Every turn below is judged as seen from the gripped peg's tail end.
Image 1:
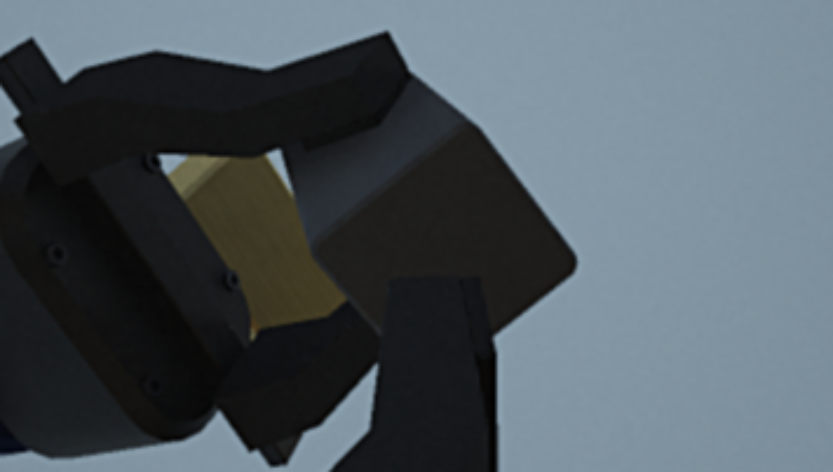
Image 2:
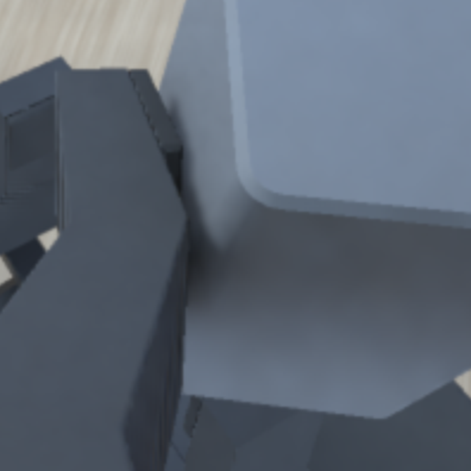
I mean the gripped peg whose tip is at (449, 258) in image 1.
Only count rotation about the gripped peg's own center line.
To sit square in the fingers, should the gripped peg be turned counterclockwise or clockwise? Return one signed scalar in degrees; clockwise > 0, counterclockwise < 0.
-8
